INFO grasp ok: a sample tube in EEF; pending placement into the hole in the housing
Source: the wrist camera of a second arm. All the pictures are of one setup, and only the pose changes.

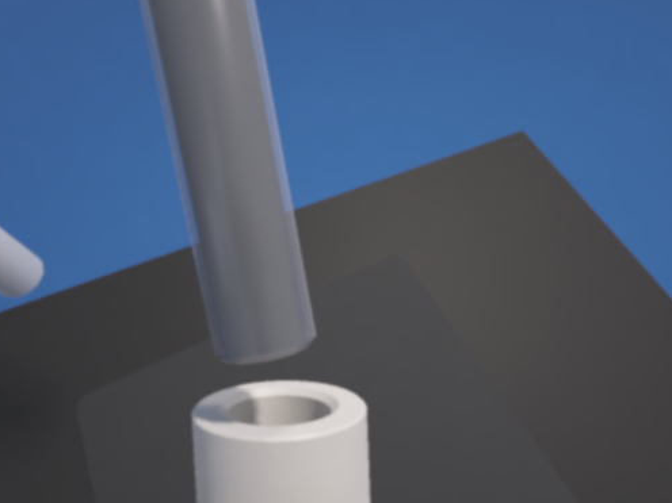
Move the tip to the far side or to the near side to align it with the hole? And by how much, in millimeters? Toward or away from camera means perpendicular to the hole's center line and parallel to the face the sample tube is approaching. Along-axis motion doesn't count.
9 mm to the far side
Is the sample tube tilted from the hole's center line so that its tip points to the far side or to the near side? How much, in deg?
4 deg to the far side
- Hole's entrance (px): [278, 403]
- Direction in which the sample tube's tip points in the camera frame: [0.19, 0.98, 0.11]

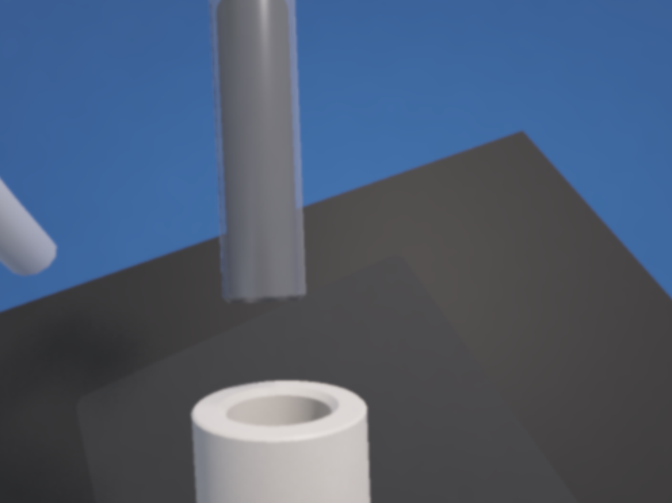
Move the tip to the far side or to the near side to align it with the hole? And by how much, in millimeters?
7 mm to the near side
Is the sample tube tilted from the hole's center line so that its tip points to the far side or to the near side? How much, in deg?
0 deg
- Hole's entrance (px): [278, 403]
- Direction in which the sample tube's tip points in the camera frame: [0.04, 1.00, 0.04]

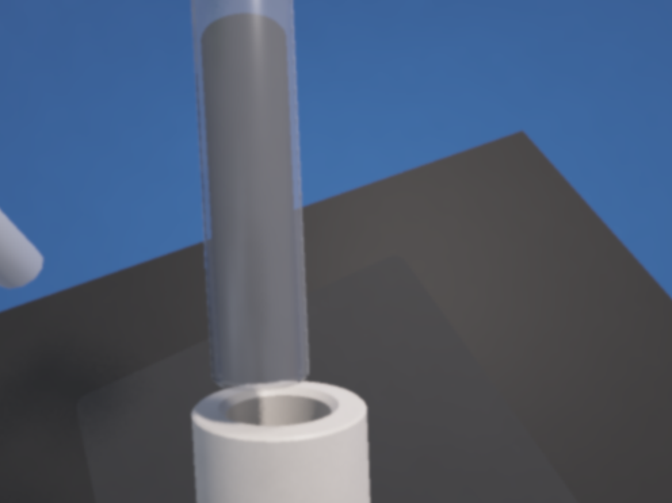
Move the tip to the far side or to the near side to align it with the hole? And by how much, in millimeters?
6 mm to the far side
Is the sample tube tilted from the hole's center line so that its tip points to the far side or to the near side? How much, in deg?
0 deg
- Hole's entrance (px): [278, 403]
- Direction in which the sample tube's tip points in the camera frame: [0.05, 1.00, 0.04]

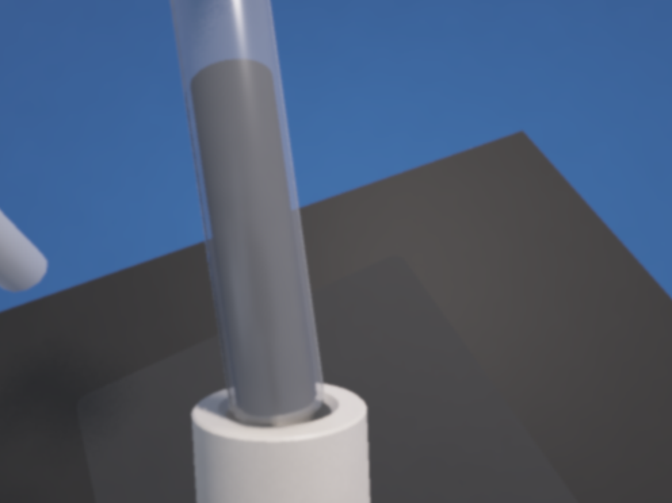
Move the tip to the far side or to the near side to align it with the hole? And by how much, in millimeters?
5 mm to the far side
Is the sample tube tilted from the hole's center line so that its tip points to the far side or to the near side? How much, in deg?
1 deg to the near side
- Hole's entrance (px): [278, 403]
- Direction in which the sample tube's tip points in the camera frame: [0.14, 0.99, 0.03]
